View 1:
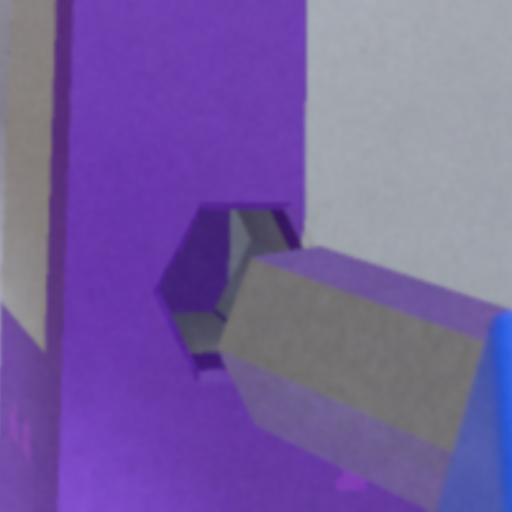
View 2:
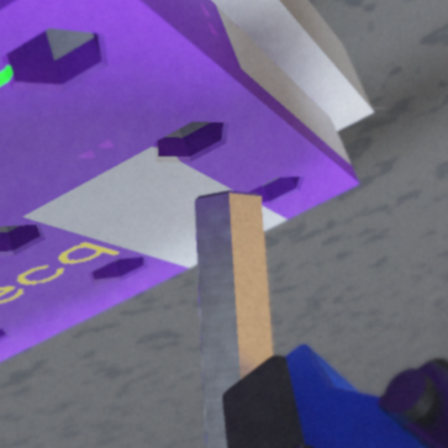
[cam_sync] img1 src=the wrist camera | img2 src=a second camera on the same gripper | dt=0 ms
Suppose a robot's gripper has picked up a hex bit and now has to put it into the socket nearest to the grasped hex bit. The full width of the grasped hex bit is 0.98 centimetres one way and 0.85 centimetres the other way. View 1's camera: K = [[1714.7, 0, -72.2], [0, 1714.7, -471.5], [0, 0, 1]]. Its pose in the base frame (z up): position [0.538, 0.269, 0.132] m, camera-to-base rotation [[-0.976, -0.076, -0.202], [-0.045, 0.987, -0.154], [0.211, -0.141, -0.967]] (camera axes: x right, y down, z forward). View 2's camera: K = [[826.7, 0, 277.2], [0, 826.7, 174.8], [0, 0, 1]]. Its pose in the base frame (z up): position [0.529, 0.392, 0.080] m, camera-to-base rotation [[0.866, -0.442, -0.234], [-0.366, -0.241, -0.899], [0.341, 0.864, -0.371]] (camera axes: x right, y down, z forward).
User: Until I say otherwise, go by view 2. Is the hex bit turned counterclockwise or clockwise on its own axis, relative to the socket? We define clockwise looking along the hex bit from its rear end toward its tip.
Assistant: Counterclockwise
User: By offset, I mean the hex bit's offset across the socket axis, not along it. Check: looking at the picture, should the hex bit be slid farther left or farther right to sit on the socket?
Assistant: Farther left
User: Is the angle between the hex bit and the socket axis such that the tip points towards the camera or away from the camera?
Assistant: Towards
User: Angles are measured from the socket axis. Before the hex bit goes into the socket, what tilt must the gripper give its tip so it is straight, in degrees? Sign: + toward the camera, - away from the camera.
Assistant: -7°
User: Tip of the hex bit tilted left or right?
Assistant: Right
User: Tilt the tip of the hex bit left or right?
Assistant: Left
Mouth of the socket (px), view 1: (245,291)
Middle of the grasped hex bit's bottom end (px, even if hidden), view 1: (281,331)
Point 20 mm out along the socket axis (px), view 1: (406,410)
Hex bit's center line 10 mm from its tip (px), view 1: (416,386)
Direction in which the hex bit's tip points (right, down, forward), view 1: [-0.49, 0.13, 0.86]
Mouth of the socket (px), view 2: (191,142)
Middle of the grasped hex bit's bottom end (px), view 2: (227,198)
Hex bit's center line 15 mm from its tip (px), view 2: (234,313)
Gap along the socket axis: 9 mm
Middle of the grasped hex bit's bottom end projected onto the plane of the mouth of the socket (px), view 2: (204,137)
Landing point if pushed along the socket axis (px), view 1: (217,282)
